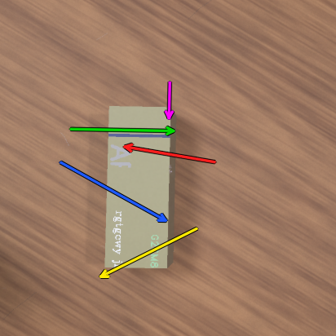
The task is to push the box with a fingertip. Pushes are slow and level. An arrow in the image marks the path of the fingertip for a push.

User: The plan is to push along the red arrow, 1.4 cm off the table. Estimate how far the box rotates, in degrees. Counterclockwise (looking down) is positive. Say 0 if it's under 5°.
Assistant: 42
